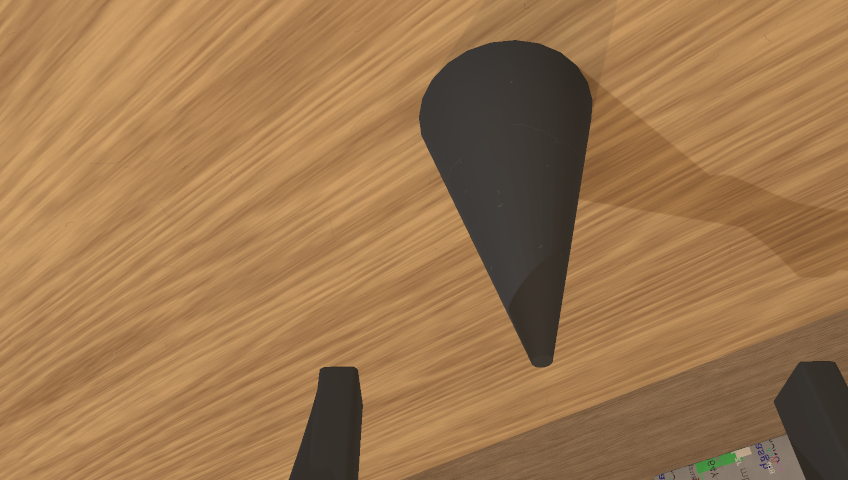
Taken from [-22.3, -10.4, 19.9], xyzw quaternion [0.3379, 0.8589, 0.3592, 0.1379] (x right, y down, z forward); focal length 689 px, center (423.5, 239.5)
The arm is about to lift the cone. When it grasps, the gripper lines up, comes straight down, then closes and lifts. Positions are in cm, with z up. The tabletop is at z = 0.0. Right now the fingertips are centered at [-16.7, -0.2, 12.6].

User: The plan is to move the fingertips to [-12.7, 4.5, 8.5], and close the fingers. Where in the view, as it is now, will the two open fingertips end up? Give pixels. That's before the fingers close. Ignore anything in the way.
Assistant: [389, 381] and [662, 378]

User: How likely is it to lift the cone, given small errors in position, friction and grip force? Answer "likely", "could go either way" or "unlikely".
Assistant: unlikely

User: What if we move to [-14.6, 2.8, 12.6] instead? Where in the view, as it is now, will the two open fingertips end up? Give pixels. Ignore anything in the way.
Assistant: [389, 475] and [742, 471]

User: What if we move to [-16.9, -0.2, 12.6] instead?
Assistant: [367, 383] and [793, 378]

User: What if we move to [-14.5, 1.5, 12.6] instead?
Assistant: [343, 455] and [712, 451]

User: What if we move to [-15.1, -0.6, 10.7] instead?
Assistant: [299, 331] and [668, 327]

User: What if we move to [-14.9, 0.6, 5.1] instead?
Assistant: [350, 195] and [632, 191]

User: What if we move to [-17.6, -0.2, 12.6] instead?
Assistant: [391, 369] and [827, 364]

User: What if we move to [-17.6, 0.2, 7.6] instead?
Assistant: [411, 199] and [749, 195]
